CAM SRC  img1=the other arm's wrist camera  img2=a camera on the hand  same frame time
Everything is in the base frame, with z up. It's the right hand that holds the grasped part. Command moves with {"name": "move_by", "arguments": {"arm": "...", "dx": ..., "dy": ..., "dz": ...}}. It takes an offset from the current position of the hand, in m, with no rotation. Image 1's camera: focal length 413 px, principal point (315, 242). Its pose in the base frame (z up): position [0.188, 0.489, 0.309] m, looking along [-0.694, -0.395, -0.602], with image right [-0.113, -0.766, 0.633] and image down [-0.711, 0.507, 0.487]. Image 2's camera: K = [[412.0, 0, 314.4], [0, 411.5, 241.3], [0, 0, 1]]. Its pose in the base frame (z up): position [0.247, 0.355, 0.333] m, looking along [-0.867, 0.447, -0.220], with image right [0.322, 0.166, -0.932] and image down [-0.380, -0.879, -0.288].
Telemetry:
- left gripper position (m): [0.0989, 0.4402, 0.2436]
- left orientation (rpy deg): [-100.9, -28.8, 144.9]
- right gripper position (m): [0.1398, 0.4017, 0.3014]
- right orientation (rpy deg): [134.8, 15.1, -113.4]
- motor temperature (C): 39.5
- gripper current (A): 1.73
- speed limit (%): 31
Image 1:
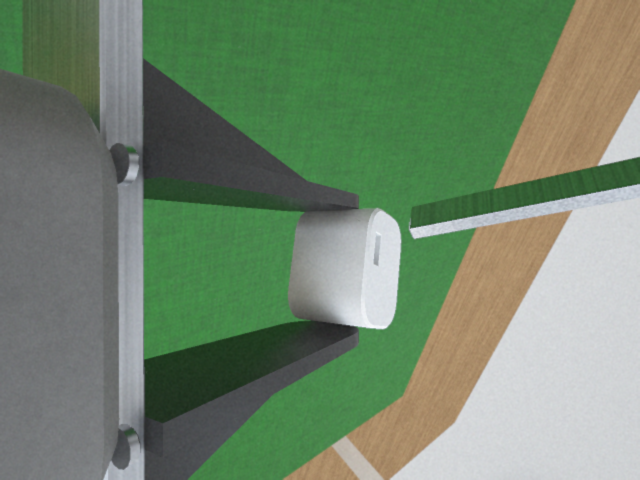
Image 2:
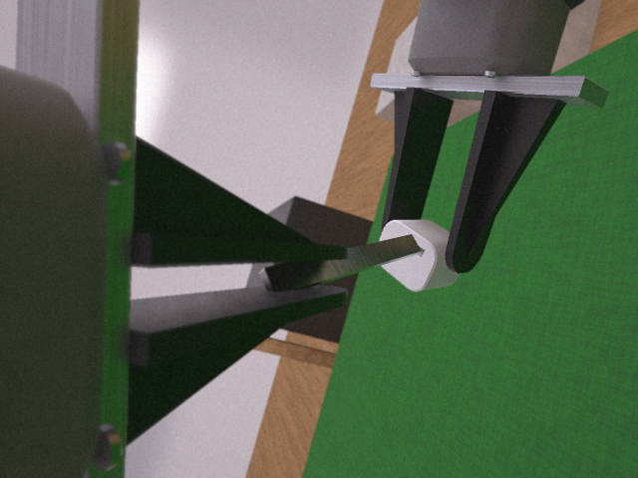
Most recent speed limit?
31%

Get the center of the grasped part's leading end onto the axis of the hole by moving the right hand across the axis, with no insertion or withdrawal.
{"name": "move_by", "arguments": {"arm": "right", "dx": -0.0078, "dy": -0.0002, "dz": 0.0022}}
